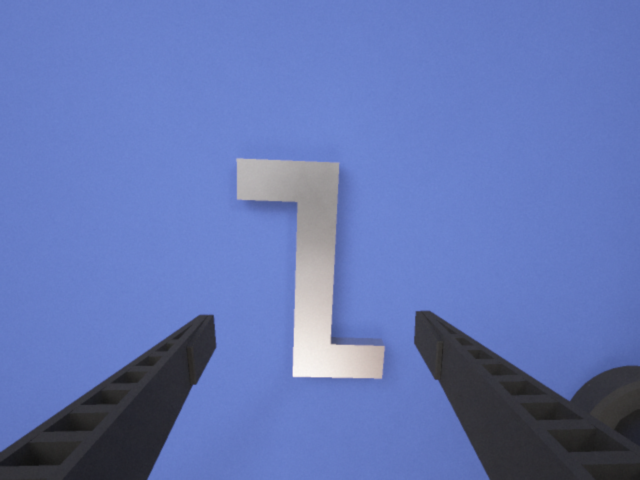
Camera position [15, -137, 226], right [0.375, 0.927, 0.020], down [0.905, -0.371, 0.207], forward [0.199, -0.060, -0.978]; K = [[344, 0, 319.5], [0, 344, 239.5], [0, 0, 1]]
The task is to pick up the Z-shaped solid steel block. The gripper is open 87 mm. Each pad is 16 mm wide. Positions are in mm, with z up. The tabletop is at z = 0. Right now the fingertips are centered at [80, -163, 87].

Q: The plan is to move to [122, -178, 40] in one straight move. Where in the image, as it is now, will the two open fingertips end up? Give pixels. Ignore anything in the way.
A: [245, 364] and [390, 361]

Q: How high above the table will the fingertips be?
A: 40 mm

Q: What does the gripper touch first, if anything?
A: Nothing

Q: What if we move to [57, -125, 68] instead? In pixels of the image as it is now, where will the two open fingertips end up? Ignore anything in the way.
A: [277, 242] and [461, 239]

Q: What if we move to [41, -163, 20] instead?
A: [218, 225] and [362, 223]

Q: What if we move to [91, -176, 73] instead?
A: [209, 346] and [388, 342]

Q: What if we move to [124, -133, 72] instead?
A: [316, 371] and [489, 367]

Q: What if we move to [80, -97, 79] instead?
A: [354, 270] and [547, 267]

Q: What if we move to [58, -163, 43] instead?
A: [220, 259] and [378, 257]

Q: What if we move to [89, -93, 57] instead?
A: [363, 271] and [530, 269]

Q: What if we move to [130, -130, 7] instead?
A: [323, 322] and [449, 320]
